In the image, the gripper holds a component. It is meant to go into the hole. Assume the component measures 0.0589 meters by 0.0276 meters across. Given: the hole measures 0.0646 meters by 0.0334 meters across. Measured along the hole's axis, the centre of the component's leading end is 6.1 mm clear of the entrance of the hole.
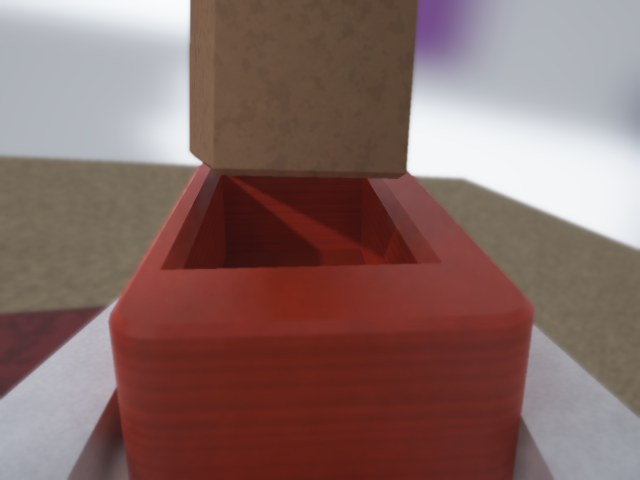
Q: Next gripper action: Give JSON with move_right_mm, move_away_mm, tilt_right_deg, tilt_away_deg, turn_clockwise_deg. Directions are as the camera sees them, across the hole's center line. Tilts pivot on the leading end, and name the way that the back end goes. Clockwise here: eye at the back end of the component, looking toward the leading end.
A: {"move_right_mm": 4.0, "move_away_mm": -1.8, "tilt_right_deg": -3, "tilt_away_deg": -9, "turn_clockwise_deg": 11}
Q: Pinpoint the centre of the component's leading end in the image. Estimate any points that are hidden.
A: (274, 165)
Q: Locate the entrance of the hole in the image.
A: (296, 198)
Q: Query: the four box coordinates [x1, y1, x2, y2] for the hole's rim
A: [177, 162, 424, 264]
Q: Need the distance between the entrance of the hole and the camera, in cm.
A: 11.2 cm
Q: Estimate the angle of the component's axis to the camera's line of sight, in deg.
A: 87
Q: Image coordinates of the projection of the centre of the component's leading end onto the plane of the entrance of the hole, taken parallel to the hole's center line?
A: (274, 196)
